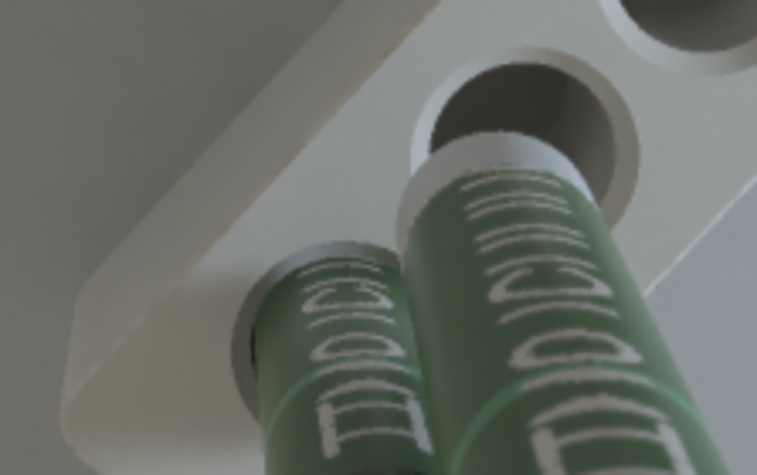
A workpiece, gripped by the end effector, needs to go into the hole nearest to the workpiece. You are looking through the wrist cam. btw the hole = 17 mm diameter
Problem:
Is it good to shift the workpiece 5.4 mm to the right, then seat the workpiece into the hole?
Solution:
Yes. It's already straight, so go ahead.
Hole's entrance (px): (525, 159)
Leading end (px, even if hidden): (494, 226)
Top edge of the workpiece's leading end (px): (496, 140)
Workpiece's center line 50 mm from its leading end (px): (565, 434)
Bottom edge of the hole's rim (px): (523, 251)
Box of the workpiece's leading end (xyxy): [407, 141, 582, 310]
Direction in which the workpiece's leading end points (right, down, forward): [0.02, -0.15, 0.99]
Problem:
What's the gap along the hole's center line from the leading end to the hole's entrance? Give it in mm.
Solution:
Can't tell exactly from nearly end-on: roughly 4 to 29 mm. A side view would settle it.
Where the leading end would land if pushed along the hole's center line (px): (464, 158)
